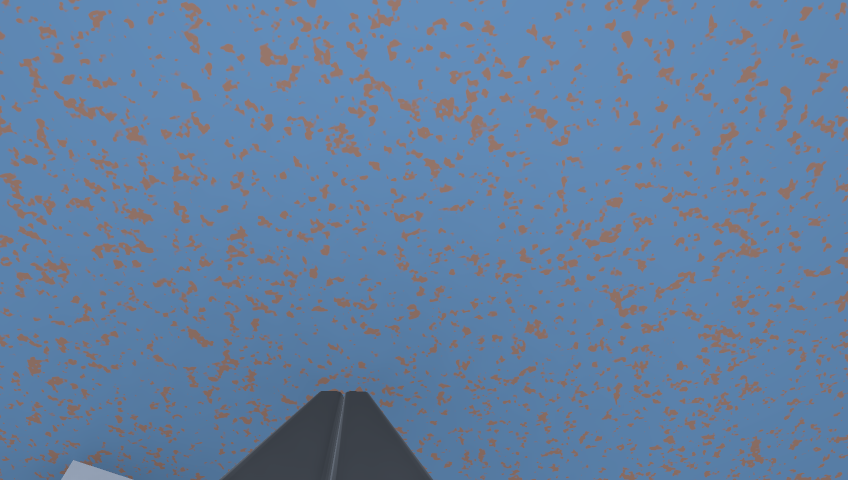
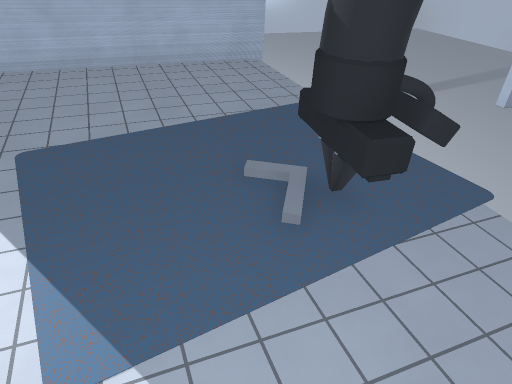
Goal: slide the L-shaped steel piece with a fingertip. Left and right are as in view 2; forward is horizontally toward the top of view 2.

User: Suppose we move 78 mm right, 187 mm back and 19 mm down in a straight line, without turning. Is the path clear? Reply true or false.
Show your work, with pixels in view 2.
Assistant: Path of the gripper's tip: (335, 189) to (507, 378)
Height above the table: 6 mm to -13 mm
After 66 mm, a finger hits the table at (370, 234).
Answer: false
